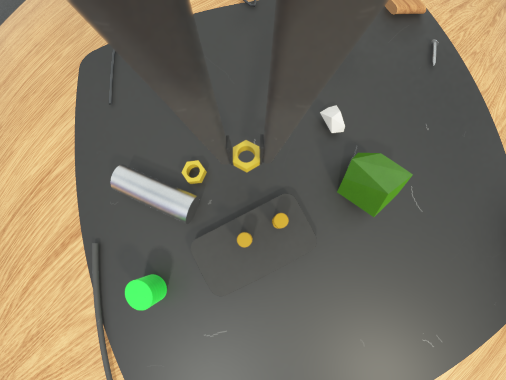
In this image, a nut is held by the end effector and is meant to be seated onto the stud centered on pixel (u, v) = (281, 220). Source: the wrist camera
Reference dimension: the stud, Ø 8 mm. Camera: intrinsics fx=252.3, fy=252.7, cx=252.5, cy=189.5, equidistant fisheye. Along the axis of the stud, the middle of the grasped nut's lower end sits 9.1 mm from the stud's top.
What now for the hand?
Move the nut 18 mm right and 31 mm toward the bottom of the picture. Then slide it straight on.

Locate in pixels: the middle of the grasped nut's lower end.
(246, 158)

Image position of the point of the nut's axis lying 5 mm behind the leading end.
(246, 155)

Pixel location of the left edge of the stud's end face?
(273, 220)

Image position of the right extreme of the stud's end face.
(288, 220)

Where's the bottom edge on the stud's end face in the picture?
(281, 227)

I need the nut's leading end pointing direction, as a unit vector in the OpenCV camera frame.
[0.00, 0.18, 0.98]

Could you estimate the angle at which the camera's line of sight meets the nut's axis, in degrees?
18°

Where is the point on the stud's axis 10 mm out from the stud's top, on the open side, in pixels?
(283, 219)

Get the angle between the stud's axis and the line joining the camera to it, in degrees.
6°

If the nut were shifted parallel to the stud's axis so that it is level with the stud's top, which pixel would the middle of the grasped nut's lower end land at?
(247, 163)

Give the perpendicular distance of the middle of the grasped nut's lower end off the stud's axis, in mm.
35 mm
